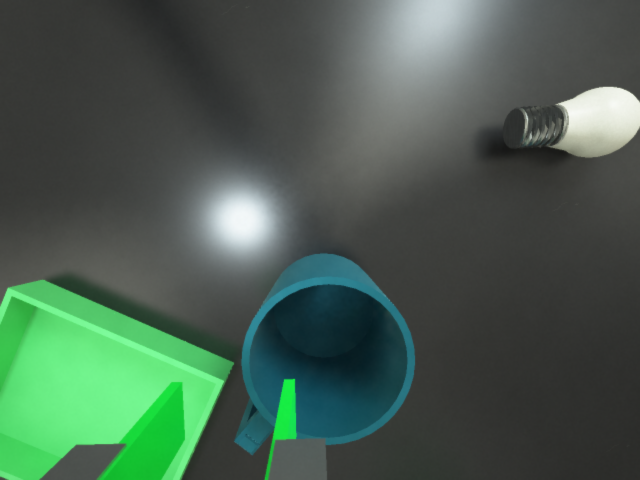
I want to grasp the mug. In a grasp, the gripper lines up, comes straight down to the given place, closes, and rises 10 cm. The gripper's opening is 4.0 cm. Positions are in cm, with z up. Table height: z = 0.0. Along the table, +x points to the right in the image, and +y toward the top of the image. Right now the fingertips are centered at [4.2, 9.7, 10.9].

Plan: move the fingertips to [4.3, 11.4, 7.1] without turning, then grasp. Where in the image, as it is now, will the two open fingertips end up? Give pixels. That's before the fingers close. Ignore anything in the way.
[215, 333] and [293, 331]

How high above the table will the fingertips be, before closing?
7.1 cm

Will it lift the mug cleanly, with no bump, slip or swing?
Yes.

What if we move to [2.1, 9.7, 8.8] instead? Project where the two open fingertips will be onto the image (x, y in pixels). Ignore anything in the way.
[154, 383] and [242, 381]

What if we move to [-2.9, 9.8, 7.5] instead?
[68, 367] and [148, 365]

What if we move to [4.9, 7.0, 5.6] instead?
[236, 400] and [307, 398]

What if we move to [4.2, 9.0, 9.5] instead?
[196, 406] and [288, 404]
